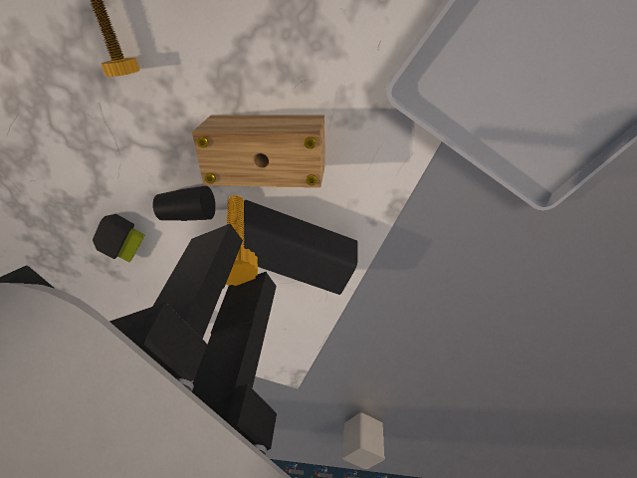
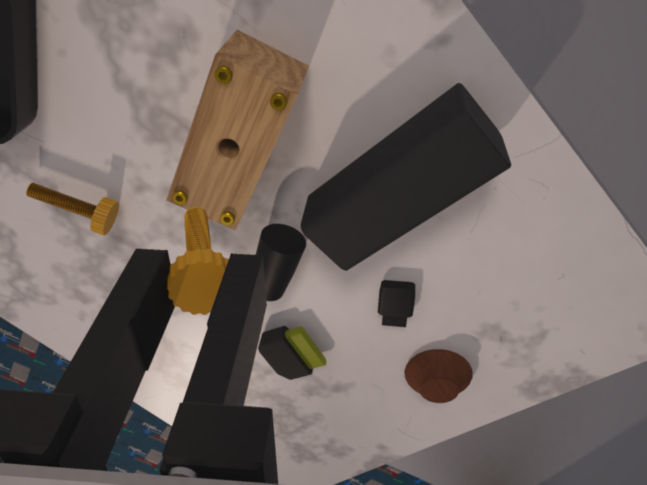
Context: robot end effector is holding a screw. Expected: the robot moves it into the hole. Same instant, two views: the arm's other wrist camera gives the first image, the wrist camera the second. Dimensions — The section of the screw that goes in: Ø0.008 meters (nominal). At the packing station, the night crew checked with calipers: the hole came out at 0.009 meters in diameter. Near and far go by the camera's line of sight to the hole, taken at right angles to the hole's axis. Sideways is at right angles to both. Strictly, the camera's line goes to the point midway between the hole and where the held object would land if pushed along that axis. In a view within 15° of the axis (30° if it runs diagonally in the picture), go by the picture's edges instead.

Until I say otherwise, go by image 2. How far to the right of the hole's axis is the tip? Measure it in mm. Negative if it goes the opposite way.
1.5
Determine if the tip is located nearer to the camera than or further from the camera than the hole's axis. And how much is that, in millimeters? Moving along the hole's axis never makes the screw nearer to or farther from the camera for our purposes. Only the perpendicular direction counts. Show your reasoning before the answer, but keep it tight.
Image 2: tip at (195, 216), hole at (228, 149)
Image 1: tip at (235, 200), hole at (261, 161)
Let g be the gap along the axis, d the offset away from image 2's camera, and s the offset to the right in image 2
s ≈ 1.5 mm
In image 2 it looks 26.0 mm out along the axis: 0.52 g + 0.85 d - 0.01 s = 26.0
In image 1 it looks -1.6 mm across the axis (right is positive): -0.9 d + 0.44 s = -1.6
Solving: g = 45.9 mm, d = 2.5 mm
Answer: further, 2.5 mm
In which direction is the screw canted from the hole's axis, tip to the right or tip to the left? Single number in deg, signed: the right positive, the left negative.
-15
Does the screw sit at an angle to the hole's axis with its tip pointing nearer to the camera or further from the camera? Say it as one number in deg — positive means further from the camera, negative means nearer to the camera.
14
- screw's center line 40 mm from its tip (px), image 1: (234, 267)
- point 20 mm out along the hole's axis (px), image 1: (253, 175)
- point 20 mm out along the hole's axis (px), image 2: (215, 173)
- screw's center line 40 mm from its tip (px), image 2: (201, 283)
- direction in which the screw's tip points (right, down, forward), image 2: [-0.24, -0.53, 0.82]
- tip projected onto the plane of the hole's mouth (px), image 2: (229, 155)
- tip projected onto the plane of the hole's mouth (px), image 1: (256, 163)
